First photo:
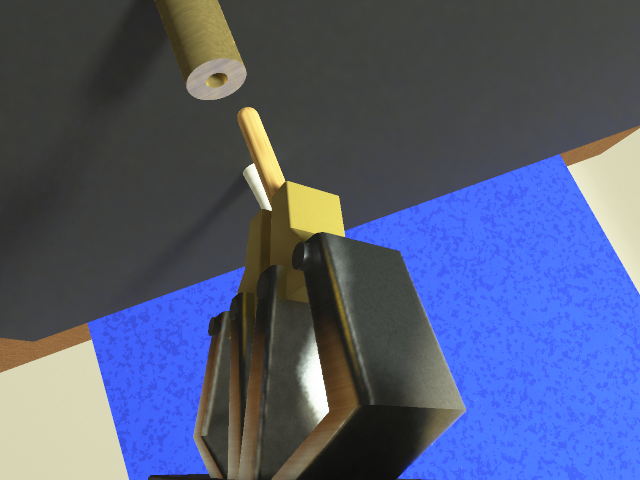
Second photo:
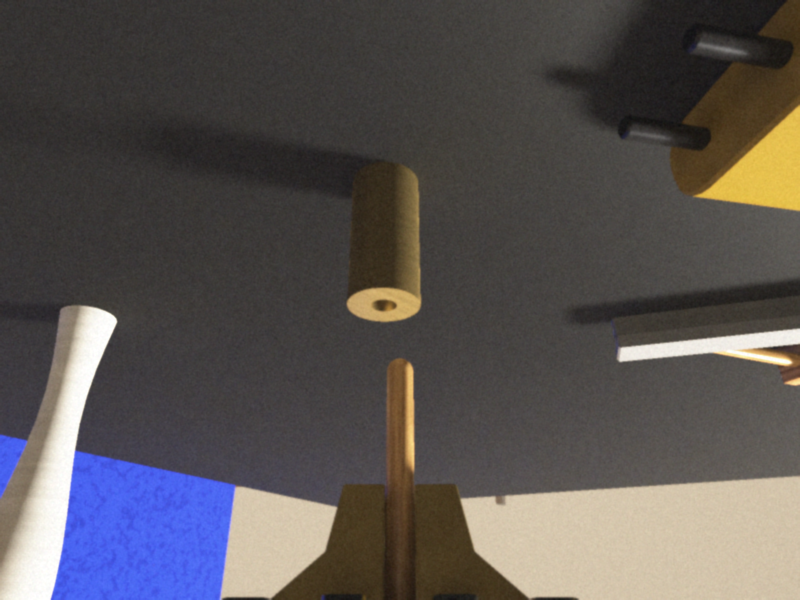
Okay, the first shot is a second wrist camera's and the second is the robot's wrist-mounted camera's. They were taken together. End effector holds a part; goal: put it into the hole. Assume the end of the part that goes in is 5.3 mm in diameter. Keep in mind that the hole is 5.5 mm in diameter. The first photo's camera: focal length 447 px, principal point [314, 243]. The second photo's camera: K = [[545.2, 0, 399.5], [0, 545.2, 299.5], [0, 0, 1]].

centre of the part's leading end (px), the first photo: [244, 109]
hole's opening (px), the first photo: [217, 80]
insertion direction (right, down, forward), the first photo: [-0.37, -0.90, 0.23]
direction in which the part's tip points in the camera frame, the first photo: [-0.37, -0.90, 0.23]
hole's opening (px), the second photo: [383, 305]
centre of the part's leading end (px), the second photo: [399, 359]
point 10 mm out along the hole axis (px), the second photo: [383, 349]
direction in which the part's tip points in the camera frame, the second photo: [0.00, -0.89, 0.46]
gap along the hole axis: 11.3 mm
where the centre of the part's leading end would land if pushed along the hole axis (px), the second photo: [399, 310]
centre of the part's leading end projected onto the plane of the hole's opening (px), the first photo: [229, 71]
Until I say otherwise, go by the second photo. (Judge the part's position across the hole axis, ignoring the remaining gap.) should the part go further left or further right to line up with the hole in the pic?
further left
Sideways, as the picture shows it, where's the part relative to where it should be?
Too far right
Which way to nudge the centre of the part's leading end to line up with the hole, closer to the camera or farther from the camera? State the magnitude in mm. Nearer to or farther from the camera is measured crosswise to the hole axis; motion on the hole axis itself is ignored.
2.2 mm closer
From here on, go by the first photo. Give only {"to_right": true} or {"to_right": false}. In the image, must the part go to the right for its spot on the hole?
{"to_right": false}
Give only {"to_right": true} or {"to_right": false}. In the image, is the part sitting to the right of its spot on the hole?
{"to_right": true}
